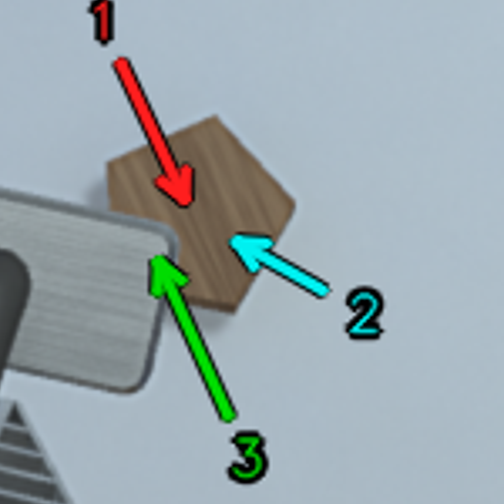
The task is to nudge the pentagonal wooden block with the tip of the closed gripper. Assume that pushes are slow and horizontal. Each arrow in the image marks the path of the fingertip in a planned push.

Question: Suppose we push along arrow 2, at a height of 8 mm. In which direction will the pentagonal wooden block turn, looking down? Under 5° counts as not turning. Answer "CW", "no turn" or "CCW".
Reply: no turn
